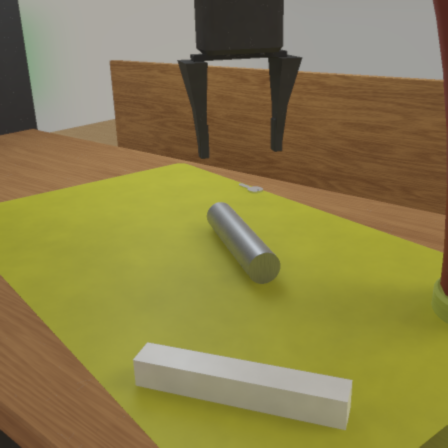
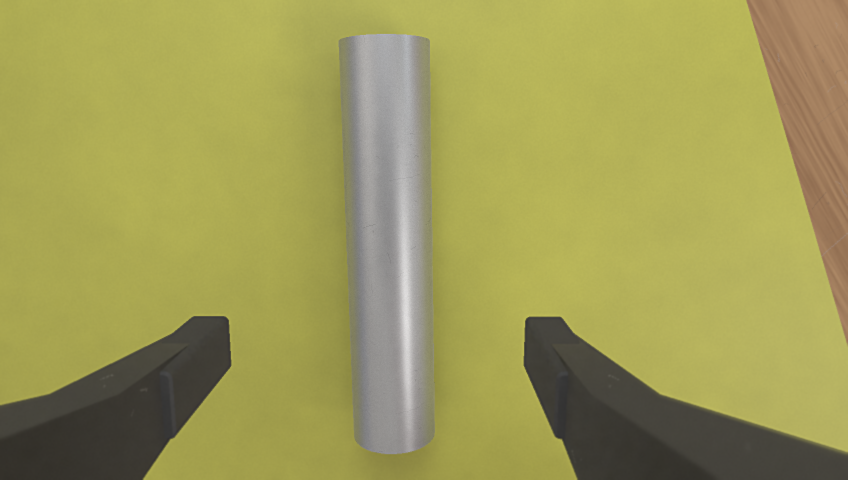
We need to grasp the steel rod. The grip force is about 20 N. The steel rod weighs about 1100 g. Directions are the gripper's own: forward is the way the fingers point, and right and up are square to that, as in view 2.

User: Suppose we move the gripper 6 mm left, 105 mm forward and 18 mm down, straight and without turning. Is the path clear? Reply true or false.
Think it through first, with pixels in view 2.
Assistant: Path of the gripper's tip: [377, 342] to [381, 295]
Height above the table: 115 mm to 10 mm
Nothing is in the way.
Answer: true

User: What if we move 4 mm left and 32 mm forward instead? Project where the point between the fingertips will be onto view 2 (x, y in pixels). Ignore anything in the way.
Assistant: [370, 304]

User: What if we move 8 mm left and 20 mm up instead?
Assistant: [343, 260]

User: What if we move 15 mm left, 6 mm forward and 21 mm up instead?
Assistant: [317, 250]

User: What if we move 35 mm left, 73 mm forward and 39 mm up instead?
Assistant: [288, 161]

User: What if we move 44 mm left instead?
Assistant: [194, 342]

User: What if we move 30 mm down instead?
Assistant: [378, 458]

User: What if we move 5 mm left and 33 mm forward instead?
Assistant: [368, 303]

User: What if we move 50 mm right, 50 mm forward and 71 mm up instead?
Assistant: [554, 58]
